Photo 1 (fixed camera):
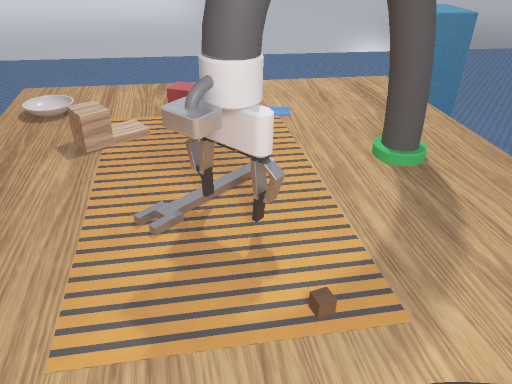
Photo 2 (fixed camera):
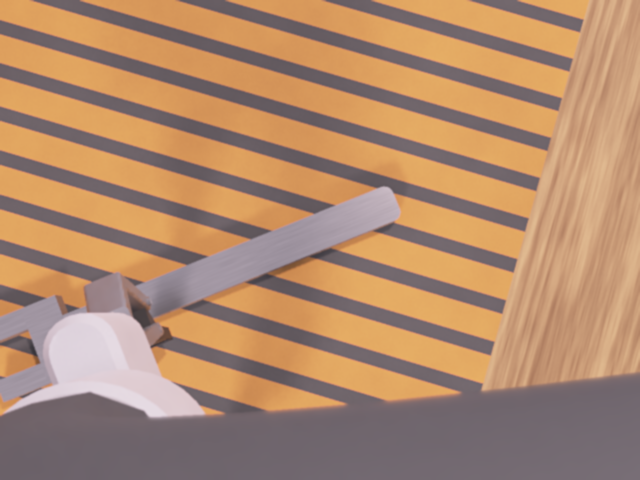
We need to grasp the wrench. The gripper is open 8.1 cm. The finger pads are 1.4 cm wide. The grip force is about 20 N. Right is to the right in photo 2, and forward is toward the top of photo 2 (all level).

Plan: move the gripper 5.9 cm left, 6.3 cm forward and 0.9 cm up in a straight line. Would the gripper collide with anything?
No
